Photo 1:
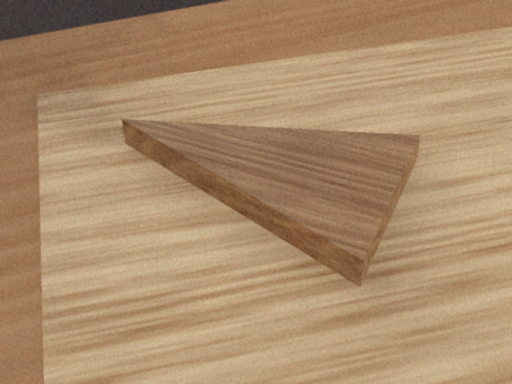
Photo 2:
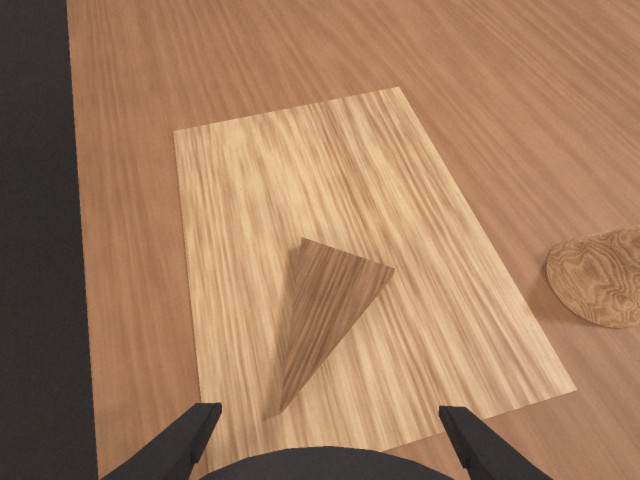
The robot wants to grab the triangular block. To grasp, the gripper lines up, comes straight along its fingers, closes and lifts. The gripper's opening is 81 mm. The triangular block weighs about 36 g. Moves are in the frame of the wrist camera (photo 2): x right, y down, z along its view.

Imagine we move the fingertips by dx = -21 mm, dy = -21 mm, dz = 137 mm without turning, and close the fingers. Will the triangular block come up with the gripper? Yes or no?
No

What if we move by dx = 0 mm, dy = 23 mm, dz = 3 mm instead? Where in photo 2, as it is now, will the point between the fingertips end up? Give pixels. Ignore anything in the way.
(329, 465)

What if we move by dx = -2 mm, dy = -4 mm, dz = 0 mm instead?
(323, 398)

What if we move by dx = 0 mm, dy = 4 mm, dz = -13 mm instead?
(330, 437)

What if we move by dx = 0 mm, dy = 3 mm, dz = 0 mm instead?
(329, 416)

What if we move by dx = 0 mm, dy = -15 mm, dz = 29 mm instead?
(327, 347)

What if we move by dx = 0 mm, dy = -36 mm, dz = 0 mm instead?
(329, 311)

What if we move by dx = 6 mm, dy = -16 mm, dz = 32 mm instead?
(341, 343)
